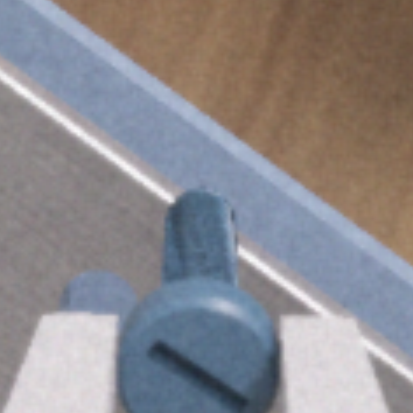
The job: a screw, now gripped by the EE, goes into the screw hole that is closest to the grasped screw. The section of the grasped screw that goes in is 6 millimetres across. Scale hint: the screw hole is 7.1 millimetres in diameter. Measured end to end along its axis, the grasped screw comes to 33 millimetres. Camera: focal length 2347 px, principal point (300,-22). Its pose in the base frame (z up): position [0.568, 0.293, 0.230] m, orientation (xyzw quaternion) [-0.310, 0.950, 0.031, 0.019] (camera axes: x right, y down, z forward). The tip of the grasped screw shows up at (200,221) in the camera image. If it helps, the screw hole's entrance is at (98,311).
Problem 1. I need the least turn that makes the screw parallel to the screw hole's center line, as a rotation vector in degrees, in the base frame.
[5, 10, 0]

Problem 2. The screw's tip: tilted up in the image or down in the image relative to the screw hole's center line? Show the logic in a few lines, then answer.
Tip at (200,221)
30 mm back along its center line: (198,360)
If it were straight, that would be at (158,286)
The difference has a component of 75.2 px down in the image
At about 14.23 px/mm, that's 75.2 / 14.23 = 5.3 mm
Its back end leans asin(5.3 / 30) = 10° that way, so its tip points up in the image
Final answer: up

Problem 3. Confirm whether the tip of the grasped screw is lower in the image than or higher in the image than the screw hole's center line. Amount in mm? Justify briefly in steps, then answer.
Tip at (200,221), screw hole at (98,311)
Gap along the axis ≈ 8.0 mm
Pushed straight in, it lands at (209,207)
Its miss has a component of 105.1 px up in the image
Scale that way ≈ 11.56 px/mm
Offset = 105.1 / 11.56 = 9.1 mm
Final answer: higher, 9.1 mm

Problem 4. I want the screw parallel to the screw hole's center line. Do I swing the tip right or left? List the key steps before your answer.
Tip at (200,221)
30 mm back along its center line: (198,360)
If it were straight, that would be at (158,286)
The difference has a component of 38.5 px right
At about 14.28 px/mm, that's 38.5 / 14.28 = 2.7 mm
Its back end leans asin(2.7 / 30) = 5° that way, so its tip points left
Final answer: right

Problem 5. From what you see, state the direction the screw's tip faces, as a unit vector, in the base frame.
[0.18, -0.09, -0.98]

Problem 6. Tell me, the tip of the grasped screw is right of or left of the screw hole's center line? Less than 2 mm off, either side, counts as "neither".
right

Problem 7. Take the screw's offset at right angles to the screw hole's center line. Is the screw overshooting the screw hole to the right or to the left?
right

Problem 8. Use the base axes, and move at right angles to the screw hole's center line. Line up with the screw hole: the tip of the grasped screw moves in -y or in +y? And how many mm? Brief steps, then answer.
Move right ≈ -9.7 mm, along [-0.81, -0.59, 0.00]
Move down in the image ≈ 9.1 mm, along [-0.59, 0.81, 0.00]
y: -9.7 × -0.59 + 9.1 × 0.81 = 13.1 mm
Final answer: +y, 13.1 mm

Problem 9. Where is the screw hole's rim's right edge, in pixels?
(139,311)

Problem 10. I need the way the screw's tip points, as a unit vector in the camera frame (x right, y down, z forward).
[-0.04, -0.22, 0.97]
